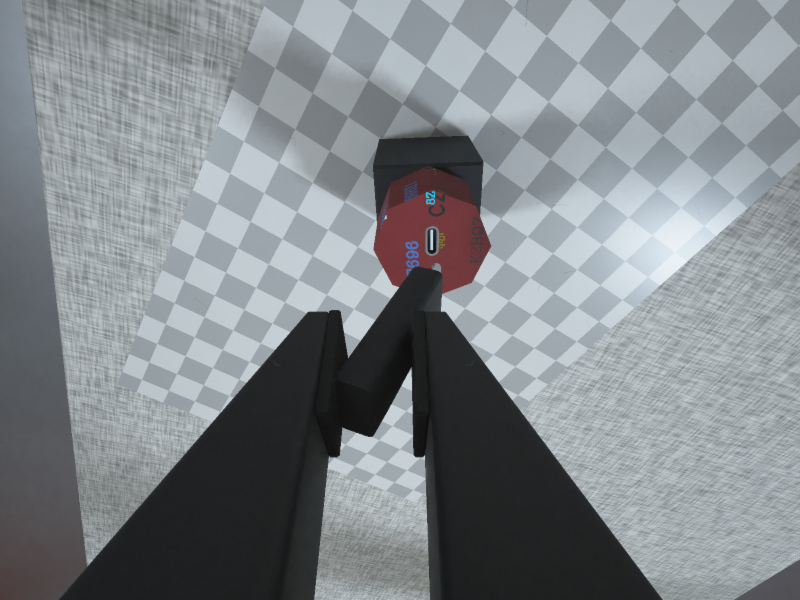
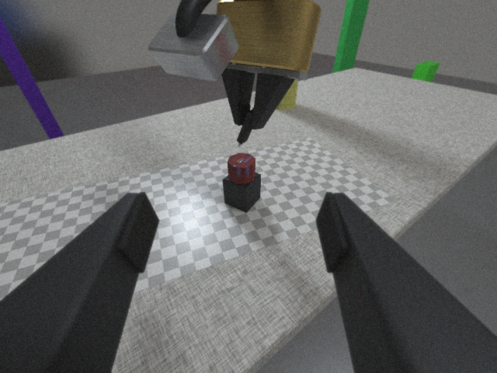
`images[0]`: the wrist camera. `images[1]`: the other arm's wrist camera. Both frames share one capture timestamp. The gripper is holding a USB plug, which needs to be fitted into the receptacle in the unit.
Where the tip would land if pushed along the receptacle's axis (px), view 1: [432, 241]
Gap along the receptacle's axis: 21.8 mm
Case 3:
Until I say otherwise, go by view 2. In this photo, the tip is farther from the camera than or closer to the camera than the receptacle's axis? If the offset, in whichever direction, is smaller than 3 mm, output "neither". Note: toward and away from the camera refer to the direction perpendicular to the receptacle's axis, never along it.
neither
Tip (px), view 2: [239, 145]
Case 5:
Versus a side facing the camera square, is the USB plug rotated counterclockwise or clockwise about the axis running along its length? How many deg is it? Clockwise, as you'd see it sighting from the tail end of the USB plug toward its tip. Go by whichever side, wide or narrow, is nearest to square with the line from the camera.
Hard to tell from this view: somewhere between 34° clockwise and 32° counterclockwise. I'd look again from closer, or from another side.
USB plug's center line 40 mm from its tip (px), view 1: [370, 382]
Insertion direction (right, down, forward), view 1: [0.01, -0.53, 0.85]
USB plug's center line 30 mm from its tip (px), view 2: [248, 124]
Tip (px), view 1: [436, 276]
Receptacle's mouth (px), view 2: [240, 160]
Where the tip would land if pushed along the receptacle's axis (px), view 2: [240, 160]
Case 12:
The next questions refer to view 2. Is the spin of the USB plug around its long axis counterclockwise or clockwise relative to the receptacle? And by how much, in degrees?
Clockwise, 2°
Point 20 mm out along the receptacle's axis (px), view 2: [240, 146]
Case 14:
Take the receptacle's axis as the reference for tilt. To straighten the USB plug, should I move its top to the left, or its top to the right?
Top to the left
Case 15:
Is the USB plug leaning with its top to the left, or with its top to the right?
Top to the right
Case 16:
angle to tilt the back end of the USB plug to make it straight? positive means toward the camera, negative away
-10°
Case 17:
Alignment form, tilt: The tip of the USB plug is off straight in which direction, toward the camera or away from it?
The tip is off straight by 10° away from the camera.
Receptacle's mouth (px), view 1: [432, 241]
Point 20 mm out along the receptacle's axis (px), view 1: [436, 272]
